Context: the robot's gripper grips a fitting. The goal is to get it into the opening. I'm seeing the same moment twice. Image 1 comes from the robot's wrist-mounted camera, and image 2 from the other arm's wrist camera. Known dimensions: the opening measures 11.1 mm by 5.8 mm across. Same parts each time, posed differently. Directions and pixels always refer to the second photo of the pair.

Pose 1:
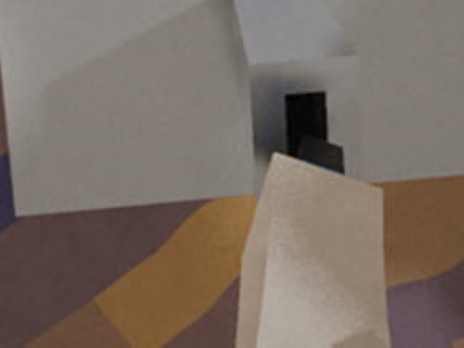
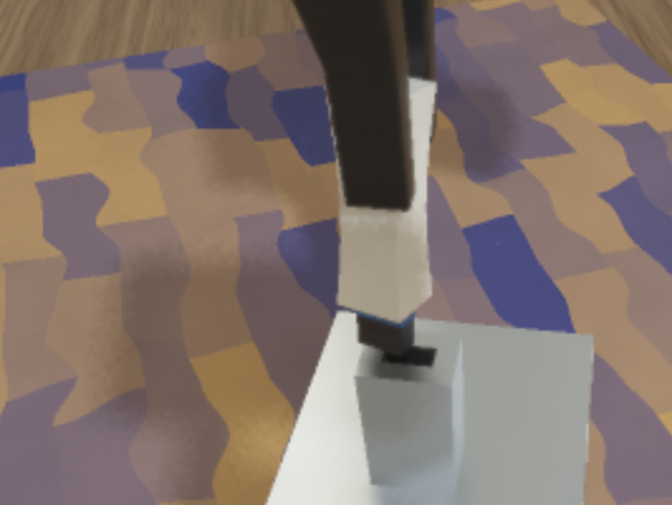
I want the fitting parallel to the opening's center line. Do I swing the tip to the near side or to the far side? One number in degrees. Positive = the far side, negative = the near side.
11
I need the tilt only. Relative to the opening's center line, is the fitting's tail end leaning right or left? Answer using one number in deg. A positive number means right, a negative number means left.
4
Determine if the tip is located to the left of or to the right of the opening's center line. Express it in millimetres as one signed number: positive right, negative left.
-4.6
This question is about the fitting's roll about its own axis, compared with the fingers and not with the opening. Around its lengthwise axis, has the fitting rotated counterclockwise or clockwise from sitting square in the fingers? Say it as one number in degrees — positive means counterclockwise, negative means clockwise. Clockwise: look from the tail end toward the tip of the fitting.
-19
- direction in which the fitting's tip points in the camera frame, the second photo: [-0.05, 0.80, 0.60]

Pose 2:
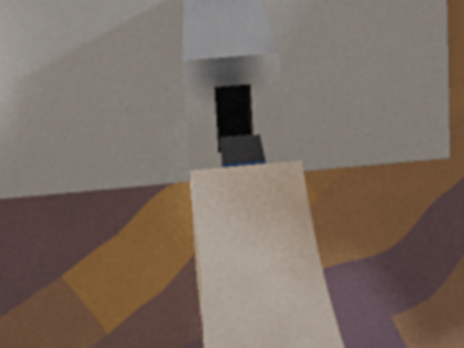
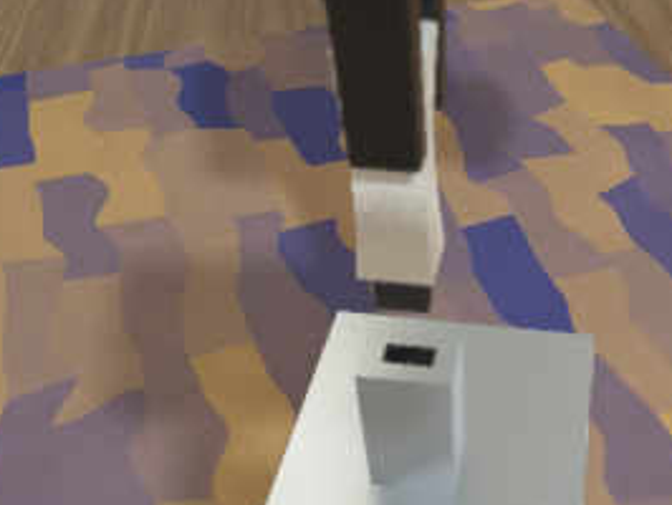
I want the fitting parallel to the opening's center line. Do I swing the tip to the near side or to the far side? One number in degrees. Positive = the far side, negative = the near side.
0
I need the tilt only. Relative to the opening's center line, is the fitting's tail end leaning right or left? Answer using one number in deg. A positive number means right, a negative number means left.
0
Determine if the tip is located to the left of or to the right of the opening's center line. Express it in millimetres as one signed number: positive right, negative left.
0.0
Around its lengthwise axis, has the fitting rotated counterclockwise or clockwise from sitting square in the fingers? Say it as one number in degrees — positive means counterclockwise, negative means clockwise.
0
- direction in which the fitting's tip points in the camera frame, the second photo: [-0.01, 0.66, 0.75]

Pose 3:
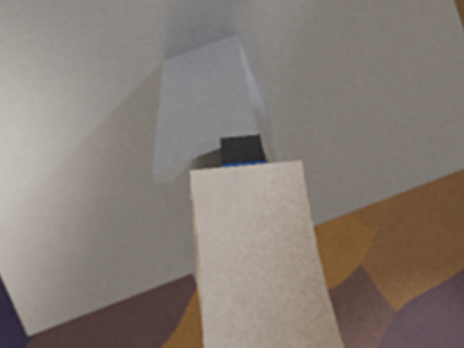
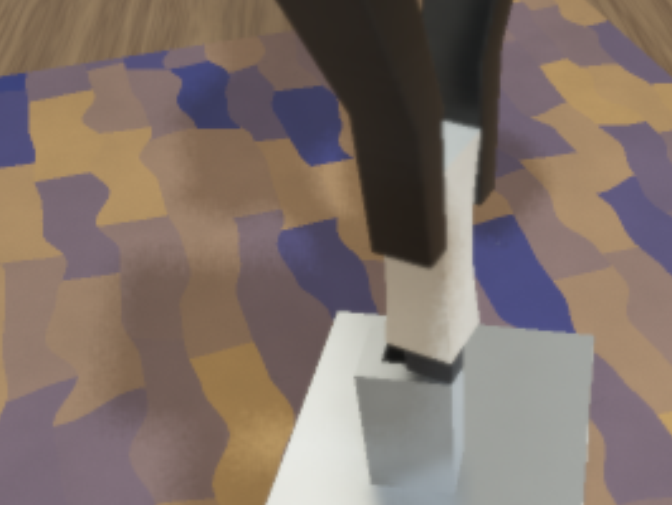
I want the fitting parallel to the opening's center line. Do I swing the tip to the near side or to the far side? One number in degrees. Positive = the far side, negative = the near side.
0
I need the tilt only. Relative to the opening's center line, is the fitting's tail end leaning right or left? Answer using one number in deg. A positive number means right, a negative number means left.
0
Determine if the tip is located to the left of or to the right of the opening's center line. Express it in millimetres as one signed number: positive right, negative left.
5.1
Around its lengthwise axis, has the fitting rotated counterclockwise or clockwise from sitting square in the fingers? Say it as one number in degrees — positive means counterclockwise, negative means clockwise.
0
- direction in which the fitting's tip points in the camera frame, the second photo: [-0.01, 0.66, 0.75]
